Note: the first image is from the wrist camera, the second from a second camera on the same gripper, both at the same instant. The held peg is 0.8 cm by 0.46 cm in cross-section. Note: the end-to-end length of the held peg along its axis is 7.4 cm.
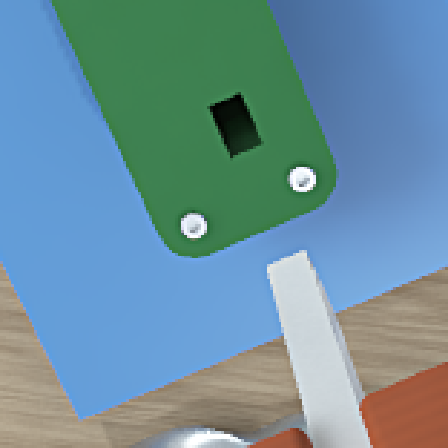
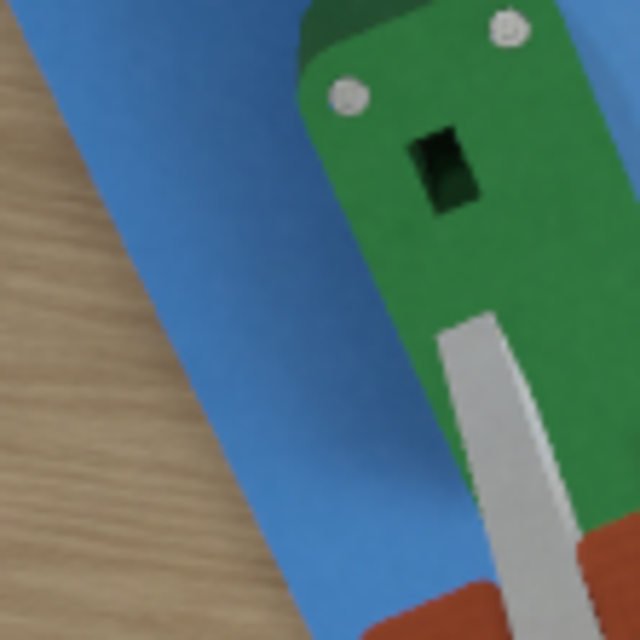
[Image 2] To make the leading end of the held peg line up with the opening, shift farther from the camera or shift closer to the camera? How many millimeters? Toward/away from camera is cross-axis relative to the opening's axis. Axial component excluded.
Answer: farther, 2.8 mm
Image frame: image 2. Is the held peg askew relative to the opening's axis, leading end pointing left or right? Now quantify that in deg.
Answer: left, 2 deg
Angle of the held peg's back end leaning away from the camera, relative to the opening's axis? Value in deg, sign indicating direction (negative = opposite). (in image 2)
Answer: 0
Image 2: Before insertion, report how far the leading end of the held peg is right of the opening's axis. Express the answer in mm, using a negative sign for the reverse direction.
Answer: -0.1
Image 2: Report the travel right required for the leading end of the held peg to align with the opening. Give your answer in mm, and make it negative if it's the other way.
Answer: 0.1
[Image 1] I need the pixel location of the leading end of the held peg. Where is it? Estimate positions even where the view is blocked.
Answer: (299, 287)
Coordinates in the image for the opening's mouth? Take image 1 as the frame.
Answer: (235, 125)
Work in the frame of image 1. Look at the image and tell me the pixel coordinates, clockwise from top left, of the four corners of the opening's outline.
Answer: (208, 107), (241, 92), (263, 143), (230, 158)
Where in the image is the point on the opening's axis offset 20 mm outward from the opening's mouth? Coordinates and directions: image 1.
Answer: (250, 159)
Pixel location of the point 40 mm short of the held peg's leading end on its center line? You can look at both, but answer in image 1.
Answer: (348, 445)
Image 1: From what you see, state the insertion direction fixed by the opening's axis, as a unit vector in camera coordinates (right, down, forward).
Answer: [0.00, -0.28, 0.96]
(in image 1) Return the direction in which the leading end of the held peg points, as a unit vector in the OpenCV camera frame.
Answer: [0.02, -0.29, 0.96]
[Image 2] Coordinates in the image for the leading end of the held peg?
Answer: (483, 364)
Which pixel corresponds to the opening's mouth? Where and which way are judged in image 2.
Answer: (443, 171)
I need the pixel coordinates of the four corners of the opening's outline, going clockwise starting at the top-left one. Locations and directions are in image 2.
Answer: (404, 144), (451, 125), (482, 197), (436, 216)
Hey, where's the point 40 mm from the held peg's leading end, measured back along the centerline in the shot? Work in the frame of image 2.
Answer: (551, 586)
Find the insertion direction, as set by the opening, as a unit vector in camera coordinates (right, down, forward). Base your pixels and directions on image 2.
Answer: [0.05, -0.31, 0.95]
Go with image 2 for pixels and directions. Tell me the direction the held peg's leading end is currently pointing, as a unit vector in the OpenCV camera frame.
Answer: [0.02, -0.29, 0.96]
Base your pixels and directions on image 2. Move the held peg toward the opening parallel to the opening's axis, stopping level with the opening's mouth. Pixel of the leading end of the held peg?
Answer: (437, 146)
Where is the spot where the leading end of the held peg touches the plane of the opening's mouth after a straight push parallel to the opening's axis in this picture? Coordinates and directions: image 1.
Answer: (240, 143)
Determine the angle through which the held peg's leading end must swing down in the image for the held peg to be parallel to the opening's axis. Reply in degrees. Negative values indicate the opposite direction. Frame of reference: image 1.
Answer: 1
